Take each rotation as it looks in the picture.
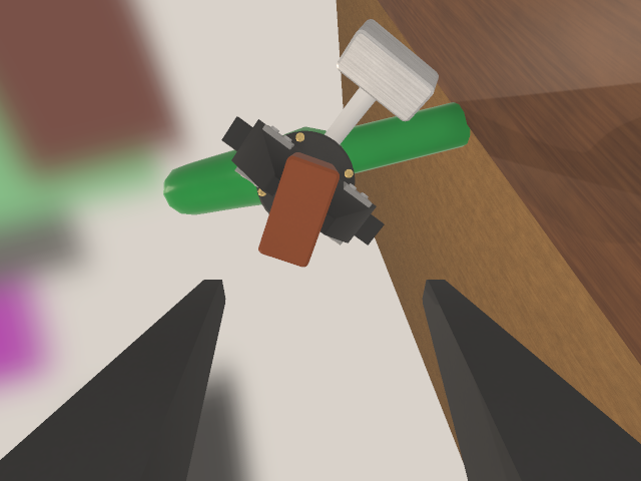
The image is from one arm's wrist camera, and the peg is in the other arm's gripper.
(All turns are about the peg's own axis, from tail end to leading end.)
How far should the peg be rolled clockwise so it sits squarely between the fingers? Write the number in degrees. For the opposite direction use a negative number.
17

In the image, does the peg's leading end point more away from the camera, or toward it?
toward
